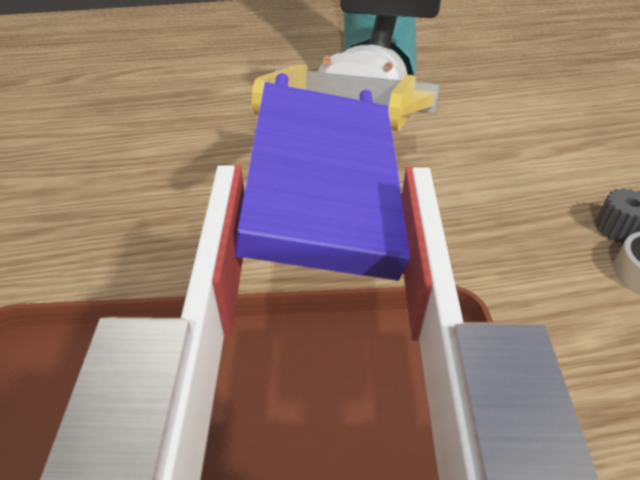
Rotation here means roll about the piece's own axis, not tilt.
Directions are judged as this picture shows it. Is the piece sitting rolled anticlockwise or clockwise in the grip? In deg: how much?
clockwise, 12 degrees
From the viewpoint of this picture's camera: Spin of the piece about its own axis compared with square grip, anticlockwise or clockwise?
clockwise
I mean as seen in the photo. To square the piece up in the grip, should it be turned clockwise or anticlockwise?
anticlockwise
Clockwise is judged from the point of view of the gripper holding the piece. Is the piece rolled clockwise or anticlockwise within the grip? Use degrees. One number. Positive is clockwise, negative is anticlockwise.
12
